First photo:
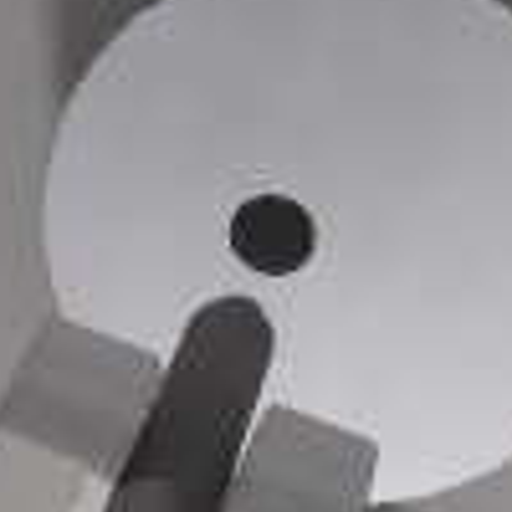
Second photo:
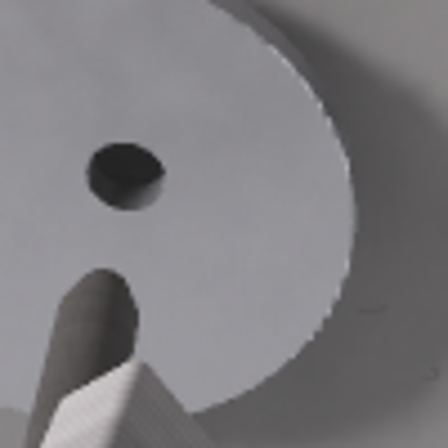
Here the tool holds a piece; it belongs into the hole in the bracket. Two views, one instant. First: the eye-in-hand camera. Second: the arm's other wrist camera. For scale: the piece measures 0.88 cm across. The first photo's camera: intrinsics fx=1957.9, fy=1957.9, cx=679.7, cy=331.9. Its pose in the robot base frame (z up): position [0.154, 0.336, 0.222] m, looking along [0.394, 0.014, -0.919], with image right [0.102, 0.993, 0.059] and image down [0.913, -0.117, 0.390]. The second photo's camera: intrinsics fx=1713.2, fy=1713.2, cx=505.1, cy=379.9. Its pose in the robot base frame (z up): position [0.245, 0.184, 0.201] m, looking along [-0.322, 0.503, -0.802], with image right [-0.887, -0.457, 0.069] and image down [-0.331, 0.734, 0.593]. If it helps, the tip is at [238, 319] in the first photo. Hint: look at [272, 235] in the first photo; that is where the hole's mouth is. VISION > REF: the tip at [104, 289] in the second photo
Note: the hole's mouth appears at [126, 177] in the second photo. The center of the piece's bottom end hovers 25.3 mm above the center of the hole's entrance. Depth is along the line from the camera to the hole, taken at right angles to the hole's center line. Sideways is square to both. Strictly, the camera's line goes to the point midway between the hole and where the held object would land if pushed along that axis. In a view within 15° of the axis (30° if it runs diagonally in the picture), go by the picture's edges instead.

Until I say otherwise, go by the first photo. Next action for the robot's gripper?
It's lined up and straight, so push it straight in.
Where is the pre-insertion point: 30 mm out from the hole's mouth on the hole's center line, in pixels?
[232, 339]
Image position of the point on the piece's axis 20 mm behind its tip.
[205, 402]
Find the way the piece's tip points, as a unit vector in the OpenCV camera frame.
[-0.06, -0.39, 0.92]
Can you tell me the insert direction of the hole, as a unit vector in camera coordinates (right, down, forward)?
[-0.06, -0.39, 0.92]
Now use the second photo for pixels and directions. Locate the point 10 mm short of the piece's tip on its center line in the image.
[93, 340]
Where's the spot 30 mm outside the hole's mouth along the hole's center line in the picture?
[96, 312]
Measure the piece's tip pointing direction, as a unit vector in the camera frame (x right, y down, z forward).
[-0.07, -0.59, 0.80]
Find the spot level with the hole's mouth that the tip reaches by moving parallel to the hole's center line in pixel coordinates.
[128, 177]
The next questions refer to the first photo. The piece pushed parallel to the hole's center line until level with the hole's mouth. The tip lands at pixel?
[271, 233]
